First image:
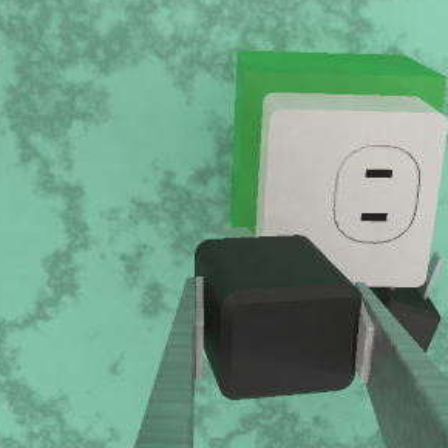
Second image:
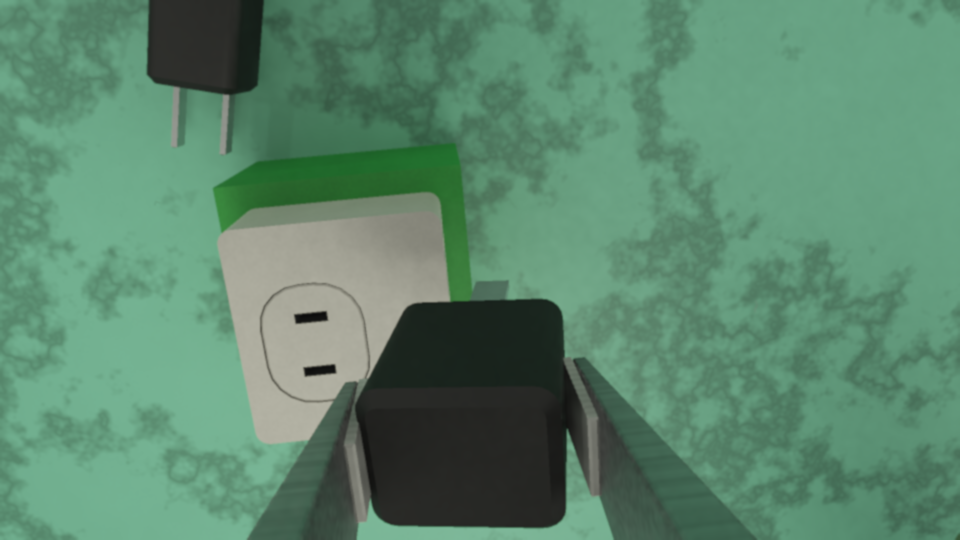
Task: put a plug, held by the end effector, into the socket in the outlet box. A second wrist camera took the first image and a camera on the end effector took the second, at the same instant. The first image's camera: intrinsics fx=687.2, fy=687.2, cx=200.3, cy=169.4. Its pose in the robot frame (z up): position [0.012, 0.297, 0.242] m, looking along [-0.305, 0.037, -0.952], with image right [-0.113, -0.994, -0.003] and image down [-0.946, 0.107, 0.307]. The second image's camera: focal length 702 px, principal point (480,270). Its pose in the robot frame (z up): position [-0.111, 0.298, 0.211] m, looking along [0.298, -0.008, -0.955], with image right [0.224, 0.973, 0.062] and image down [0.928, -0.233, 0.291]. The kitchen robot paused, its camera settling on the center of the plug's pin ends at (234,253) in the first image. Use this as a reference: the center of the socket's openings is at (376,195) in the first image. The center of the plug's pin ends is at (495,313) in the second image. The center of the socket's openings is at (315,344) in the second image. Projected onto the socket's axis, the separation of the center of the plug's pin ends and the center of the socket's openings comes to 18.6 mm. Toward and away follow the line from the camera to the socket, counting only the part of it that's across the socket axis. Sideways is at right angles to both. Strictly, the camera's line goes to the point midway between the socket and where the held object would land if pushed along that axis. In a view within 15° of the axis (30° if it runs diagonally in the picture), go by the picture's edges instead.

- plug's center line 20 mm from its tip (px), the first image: (254,286)
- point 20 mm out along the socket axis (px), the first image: (396,223)
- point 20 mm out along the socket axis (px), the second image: (299,384)
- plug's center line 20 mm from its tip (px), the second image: (483,364)
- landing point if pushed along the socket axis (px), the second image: (488,284)
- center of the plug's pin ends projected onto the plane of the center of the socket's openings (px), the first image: (231,225)
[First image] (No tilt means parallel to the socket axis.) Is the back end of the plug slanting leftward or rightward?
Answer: It slants rightward.
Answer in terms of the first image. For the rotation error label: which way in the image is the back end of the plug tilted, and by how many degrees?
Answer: Right, 11°
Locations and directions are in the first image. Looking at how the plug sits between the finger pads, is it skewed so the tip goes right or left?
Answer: left
